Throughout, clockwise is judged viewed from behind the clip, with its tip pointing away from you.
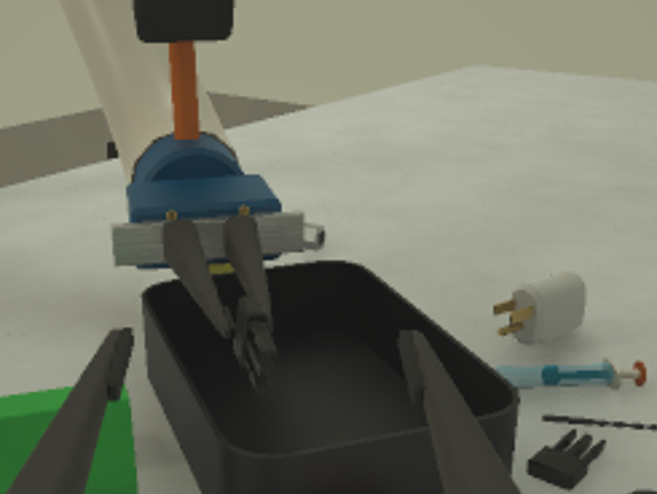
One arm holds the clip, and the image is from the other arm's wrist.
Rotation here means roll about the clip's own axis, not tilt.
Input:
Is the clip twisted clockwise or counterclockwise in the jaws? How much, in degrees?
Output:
counterclockwise, 9 degrees
